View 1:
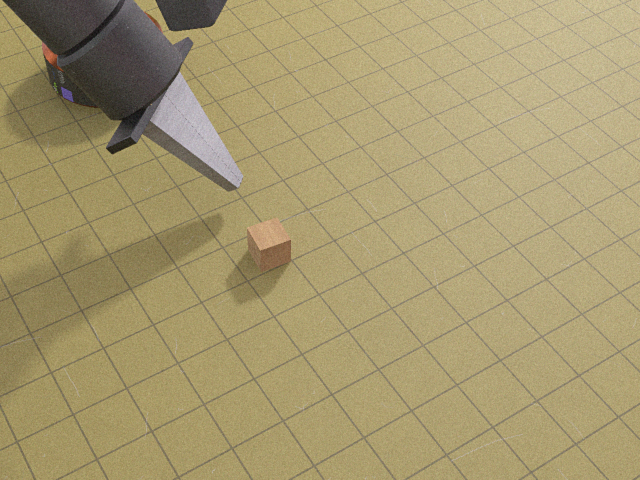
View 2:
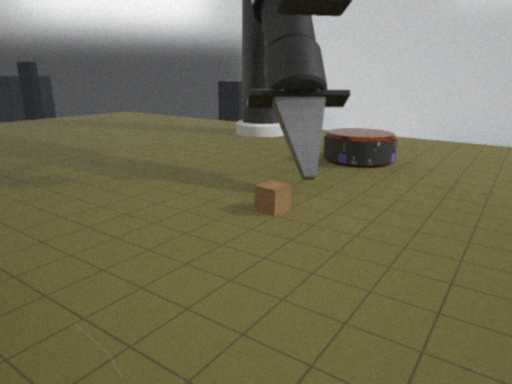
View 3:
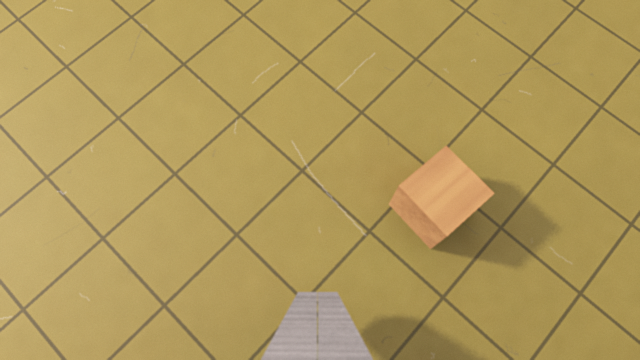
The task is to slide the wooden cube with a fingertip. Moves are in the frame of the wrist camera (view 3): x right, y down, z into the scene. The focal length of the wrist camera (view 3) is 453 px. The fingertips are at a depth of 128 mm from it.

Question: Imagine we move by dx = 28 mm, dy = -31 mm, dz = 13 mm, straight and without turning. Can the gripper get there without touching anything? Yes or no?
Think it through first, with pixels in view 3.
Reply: Path of the gripper's tip: [317, 303] to [408, 193]
Height above the table: 15 mm to 14 mm
After 36 mm, a finger hits the wooden cube at [411, 200].
Answer: No

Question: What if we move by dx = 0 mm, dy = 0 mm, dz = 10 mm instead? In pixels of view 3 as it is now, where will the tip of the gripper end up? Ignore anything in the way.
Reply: [317, 294]
